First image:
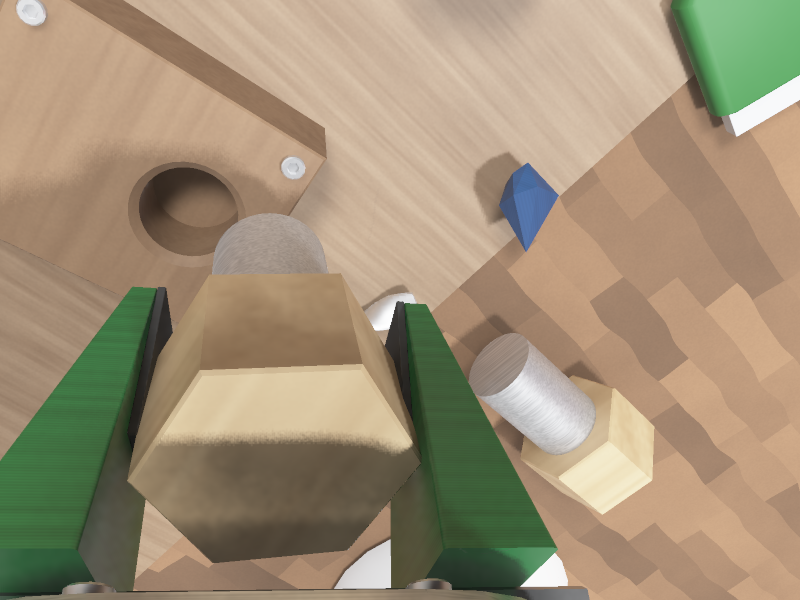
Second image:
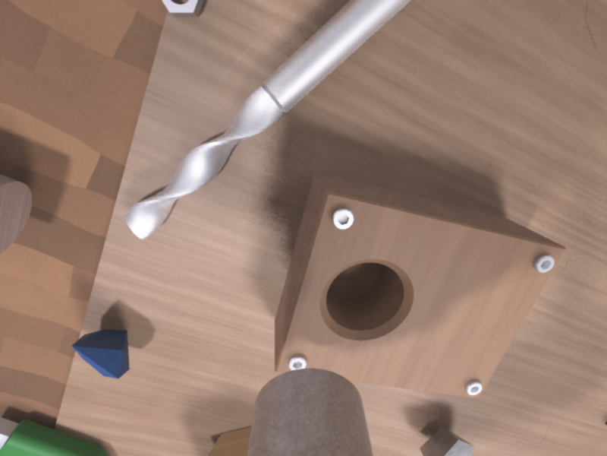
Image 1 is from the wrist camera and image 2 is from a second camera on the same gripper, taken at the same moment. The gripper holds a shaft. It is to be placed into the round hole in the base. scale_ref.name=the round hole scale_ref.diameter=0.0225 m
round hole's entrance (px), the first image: (187, 216)
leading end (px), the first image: (270, 263)
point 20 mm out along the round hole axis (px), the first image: (173, 254)
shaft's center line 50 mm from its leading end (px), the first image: (279, 428)
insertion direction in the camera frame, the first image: [-0.12, -0.49, 0.86]
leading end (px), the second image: (308, 409)
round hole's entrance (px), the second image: (367, 302)
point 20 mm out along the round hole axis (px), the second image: (391, 353)
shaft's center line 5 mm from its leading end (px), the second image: (309, 432)
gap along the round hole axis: 2.65 cm
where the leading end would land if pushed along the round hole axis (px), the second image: (299, 326)
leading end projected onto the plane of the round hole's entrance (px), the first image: (275, 212)
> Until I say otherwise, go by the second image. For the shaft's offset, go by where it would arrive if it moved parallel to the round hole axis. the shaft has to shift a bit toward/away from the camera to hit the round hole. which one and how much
toward, 2.1 mm
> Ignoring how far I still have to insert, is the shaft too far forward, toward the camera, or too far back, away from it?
It's too far back.
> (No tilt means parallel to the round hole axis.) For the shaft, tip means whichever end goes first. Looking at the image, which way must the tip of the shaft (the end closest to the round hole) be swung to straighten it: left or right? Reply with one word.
left
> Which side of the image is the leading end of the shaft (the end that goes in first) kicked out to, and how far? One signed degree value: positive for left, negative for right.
-4°
